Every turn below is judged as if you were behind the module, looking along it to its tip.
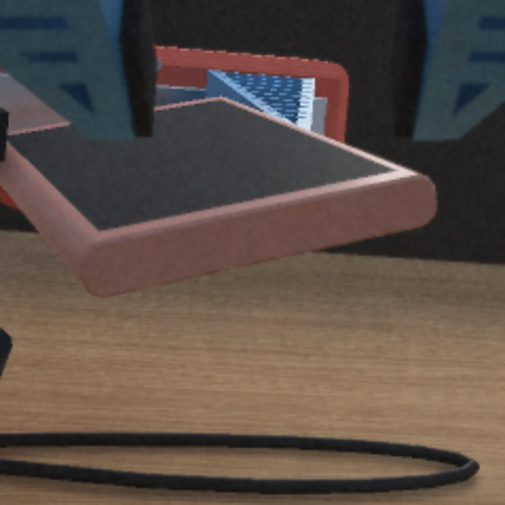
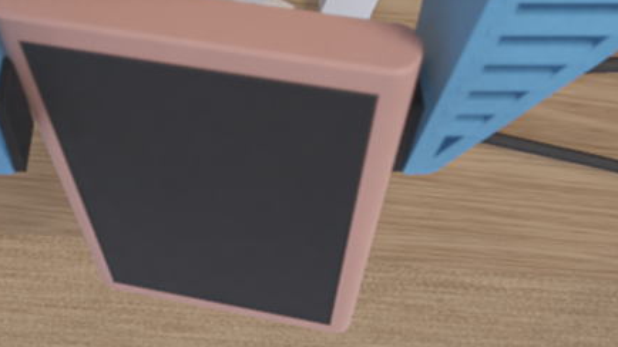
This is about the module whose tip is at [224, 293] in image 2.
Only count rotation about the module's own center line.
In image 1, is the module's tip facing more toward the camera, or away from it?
Toward
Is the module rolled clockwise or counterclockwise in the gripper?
Clockwise
